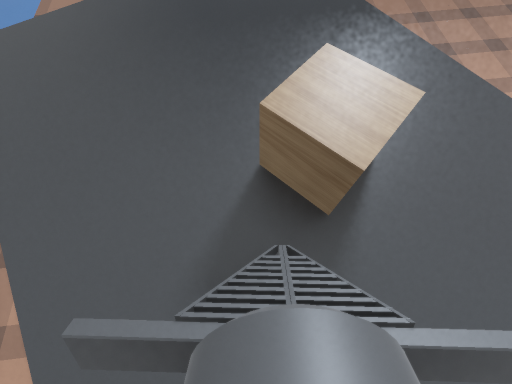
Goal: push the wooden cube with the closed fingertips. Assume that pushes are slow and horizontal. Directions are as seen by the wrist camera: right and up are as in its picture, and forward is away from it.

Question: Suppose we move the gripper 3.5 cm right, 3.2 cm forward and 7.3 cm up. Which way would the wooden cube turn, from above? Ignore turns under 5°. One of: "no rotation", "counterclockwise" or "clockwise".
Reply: no rotation

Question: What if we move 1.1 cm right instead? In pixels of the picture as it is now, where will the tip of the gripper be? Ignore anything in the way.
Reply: (304, 248)
